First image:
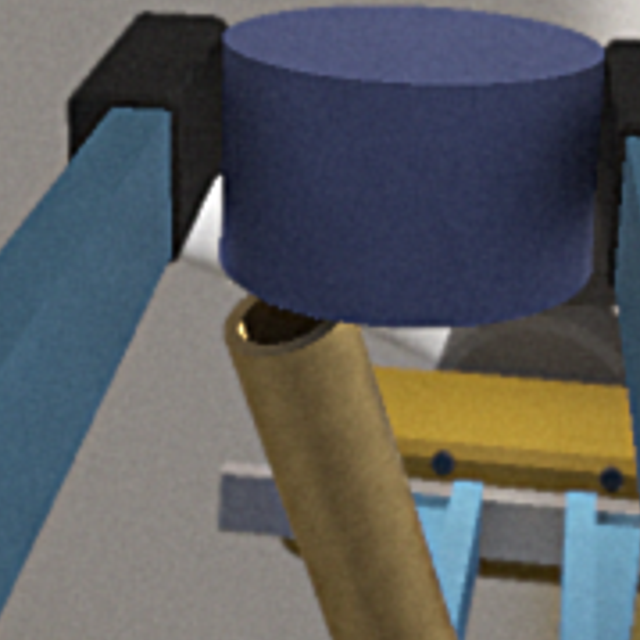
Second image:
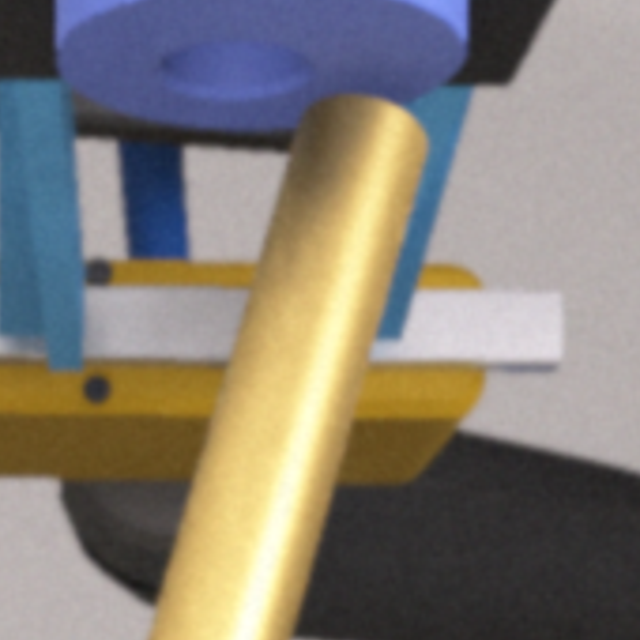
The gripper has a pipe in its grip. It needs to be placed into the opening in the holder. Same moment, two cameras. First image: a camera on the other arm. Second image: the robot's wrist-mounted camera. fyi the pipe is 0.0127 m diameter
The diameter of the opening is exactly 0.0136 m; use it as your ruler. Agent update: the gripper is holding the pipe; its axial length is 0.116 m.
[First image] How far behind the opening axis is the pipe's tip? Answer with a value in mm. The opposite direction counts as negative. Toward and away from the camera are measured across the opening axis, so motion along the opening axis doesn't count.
-3.8
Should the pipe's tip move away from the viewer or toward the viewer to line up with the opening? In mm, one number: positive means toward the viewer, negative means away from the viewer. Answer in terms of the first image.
-3.8
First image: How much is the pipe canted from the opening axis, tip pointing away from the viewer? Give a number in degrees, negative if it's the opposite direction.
-13
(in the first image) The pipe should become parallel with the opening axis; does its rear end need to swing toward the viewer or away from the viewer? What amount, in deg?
13° toward
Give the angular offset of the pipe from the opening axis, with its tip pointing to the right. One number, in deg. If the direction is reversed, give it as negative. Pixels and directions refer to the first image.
-17
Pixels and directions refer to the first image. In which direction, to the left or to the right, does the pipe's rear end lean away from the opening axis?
Right
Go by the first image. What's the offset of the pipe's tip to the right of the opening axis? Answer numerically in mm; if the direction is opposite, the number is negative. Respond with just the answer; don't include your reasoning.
-13.3
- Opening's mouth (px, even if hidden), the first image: (425, 262)
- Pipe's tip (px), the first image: (286, 313)
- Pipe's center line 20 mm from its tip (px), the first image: (340, 473)
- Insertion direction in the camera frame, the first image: [0.05, -0.99, -0.15]
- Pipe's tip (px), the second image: (363, 137)
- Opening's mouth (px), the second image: (234, 71)
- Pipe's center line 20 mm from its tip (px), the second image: (308, 327)
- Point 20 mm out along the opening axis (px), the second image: (228, 295)
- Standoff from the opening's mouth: 4.1 mm
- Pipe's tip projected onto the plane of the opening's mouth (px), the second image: (364, 92)
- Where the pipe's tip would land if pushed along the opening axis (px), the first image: (287, 272)
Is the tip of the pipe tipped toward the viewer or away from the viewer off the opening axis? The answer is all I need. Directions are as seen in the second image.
Away
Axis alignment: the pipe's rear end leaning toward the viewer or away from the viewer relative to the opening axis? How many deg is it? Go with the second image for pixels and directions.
16° toward
